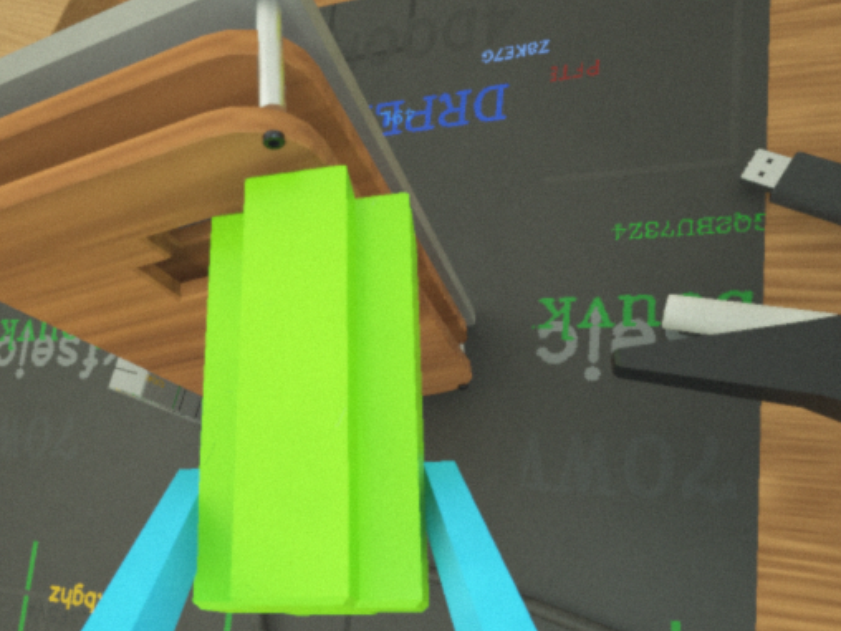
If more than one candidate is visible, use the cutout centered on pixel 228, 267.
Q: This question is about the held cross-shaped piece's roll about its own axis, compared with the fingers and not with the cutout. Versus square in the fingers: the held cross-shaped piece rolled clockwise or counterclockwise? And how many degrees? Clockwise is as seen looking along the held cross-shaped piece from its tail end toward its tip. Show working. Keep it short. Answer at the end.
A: Across its tip, its midline runs from x=233, y=237 to x=406, y=217
Square in the fingers, that would run from x=229, y=228 to x=406, y=226
So it's rolled about 10° counterclockwise
Answer: Counterclockwise, 10°
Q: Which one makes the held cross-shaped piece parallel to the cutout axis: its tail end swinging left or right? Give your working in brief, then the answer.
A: Tip at x=317, y=227
50 mm back along its center line: x=316, y=458
If it were straight, that would be at x=332, y=460
The difference has a component of 16.2 px left
At about 5.18 px/mm, that's 16.2 / 5.18 = 3.1 mm
Its tail end leans asin(3.1 / 50) = 4° that way, so its tip points right
Answer: Right
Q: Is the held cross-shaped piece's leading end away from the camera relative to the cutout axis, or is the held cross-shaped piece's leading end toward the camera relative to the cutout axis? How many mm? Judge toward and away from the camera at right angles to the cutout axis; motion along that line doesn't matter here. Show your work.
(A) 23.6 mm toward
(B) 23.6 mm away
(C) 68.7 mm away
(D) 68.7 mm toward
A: Tip at x=317, y=227, cutout at x=228, y=267
Gap along the axis ≈ 3.7 mm
Pushed straight in, it lands at x=316, y=211
Its miss has a component of 53.7 px toward the camera
Scale that way ≈ 2.28 px/mm
Offset = 53.7 / 2.28 = 23.6 mm
Answer: A
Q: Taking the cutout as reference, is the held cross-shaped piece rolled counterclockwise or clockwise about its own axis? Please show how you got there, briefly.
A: Across its tip, its midline runs from x=233, y=237 to x=406, y=217
Matched to the cutout, that would run from x=240, y=245 to x=403, y=207
So it's rolled about 11° clockwise
Answer: Clockwise
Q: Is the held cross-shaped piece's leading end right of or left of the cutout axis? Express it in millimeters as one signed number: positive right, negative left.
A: 20.4
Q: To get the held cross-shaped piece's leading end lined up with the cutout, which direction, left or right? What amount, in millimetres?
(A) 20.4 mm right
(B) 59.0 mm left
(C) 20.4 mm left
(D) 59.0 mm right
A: C
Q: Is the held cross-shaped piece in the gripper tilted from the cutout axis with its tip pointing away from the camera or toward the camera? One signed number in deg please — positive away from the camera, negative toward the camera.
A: 2
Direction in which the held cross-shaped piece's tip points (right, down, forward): [0.00, -0.97, 0.26]
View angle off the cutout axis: 62°
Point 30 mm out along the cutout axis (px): x=232, y=386
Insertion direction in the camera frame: [-0.06, -0.97, 0.21]
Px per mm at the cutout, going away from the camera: 2.0
